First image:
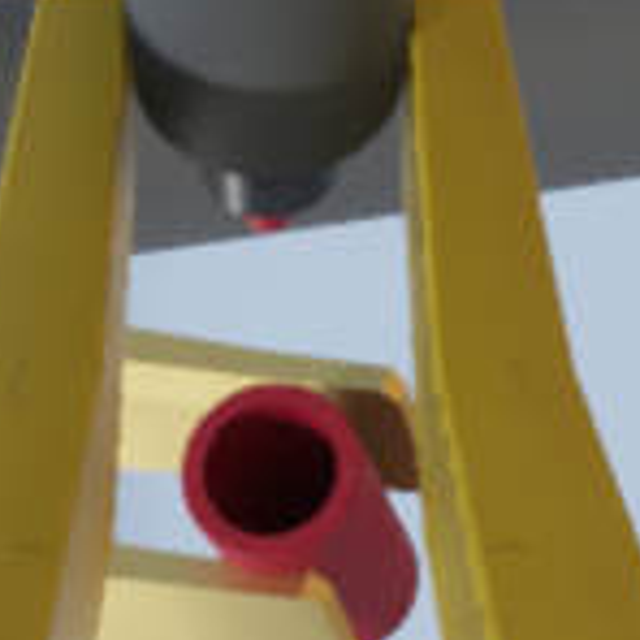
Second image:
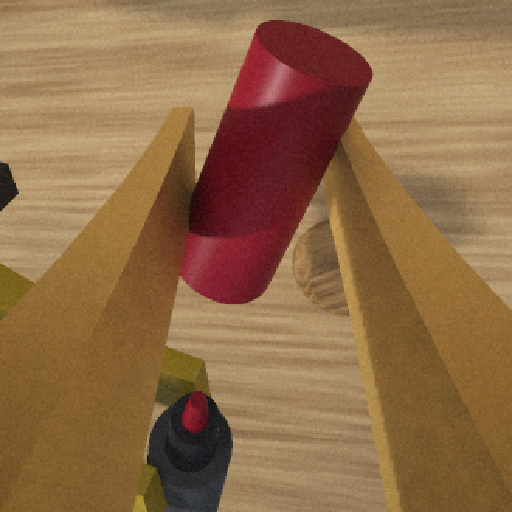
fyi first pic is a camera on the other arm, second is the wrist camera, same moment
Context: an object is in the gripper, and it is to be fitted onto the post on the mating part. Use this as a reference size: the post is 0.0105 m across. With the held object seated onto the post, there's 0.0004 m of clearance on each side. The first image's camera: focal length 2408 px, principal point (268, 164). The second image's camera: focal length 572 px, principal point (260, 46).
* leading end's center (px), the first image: (270, 469)
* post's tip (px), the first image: (268, 212)
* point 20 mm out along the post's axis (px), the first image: (268, 351)
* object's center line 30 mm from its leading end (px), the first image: (329, 559)
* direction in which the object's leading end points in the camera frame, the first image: [-0.19, -0.39, -0.90]
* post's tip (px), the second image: (198, 399)
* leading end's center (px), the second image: (222, 261)
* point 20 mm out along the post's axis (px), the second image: (208, 339)
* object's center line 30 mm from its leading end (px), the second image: (295, 94)
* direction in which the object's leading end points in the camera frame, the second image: [-0.34, 0.85, 0.40]
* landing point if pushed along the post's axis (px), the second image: (199, 399)
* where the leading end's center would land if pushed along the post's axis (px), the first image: (270, 211)
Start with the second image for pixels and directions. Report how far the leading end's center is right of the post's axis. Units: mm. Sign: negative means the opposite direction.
0.1
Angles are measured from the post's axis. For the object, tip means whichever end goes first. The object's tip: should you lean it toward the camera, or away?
away
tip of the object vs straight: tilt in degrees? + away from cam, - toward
-8.3°
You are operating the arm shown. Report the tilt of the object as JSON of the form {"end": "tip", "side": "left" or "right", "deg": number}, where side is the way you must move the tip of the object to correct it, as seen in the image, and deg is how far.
{"end": "tip", "side": "right", "deg": 11.0}
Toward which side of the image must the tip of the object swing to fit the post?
Right
